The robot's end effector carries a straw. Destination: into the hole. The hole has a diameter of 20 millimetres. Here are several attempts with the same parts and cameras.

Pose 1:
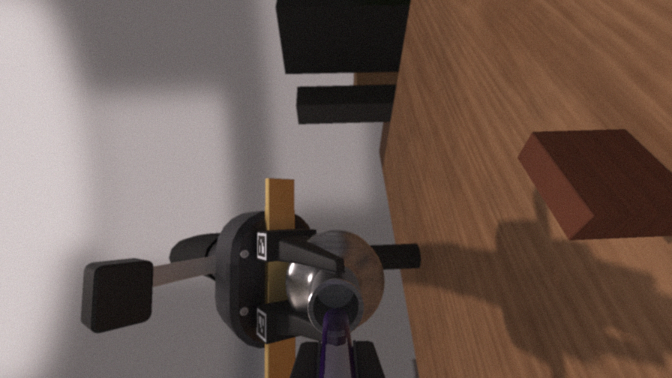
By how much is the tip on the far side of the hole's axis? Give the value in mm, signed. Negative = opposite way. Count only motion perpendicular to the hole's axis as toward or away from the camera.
1.7
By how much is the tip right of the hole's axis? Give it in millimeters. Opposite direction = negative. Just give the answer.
-0.3

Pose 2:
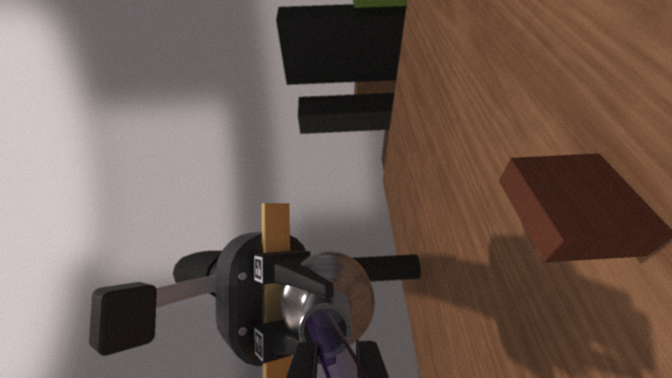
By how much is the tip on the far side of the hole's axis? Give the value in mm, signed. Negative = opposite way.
-10.9
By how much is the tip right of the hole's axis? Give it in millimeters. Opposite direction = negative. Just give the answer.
-2.4
